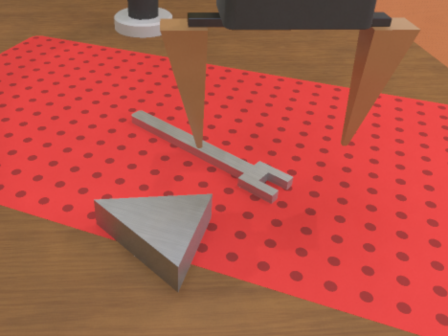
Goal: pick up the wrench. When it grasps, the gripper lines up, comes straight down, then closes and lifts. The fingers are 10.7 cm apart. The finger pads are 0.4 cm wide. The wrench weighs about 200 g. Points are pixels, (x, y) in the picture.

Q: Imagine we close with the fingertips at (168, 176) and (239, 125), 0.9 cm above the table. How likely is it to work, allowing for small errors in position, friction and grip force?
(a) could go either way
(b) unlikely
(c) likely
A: a
